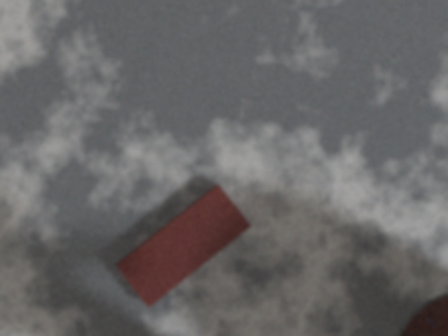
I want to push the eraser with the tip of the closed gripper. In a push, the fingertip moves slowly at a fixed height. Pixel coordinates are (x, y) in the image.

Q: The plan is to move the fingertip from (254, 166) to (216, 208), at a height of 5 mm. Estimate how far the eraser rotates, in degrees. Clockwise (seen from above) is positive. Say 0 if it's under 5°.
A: 0
